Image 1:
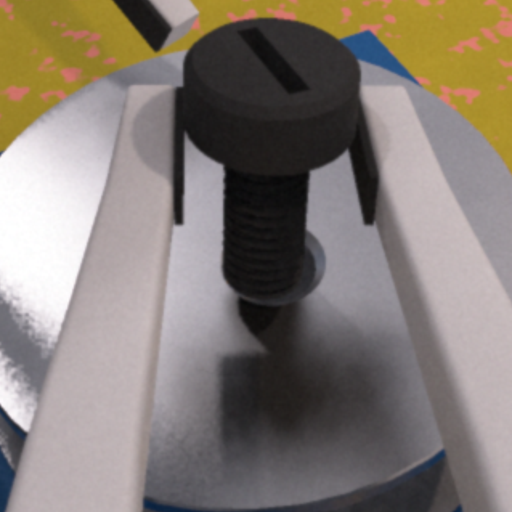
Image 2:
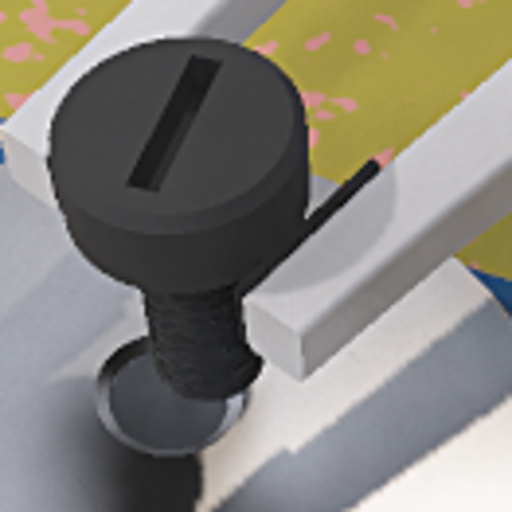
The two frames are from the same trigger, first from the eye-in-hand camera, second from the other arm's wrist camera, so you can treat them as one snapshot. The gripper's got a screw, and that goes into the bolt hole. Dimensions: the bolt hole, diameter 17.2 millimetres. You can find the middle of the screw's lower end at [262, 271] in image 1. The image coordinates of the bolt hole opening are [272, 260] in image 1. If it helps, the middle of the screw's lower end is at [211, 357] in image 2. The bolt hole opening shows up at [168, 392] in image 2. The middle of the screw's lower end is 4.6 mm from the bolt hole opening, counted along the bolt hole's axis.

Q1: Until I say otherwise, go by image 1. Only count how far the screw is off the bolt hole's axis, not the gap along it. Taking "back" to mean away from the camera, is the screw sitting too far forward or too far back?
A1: too far forward
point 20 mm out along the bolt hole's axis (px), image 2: [173, 306]
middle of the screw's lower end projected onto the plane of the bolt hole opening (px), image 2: [209, 376]
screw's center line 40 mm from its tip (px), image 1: [270, 100]
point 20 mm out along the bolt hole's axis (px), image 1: [268, 190]
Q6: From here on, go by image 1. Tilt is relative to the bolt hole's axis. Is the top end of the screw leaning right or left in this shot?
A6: Right.
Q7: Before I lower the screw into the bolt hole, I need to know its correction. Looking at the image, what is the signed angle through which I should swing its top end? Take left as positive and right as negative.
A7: 5°
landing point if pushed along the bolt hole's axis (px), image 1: [263, 286]
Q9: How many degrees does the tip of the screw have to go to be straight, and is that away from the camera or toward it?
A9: 6°, away from the camera
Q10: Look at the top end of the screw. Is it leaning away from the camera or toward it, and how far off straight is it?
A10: Away from the camera, 6 degrees
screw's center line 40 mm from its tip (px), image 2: [182, 170]
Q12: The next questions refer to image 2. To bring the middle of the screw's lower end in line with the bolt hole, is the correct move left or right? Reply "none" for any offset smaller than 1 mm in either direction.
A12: left
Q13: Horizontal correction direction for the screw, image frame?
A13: left
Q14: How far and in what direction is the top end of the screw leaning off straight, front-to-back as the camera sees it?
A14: 2° toward the camera
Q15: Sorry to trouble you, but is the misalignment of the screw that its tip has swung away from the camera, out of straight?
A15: Yes
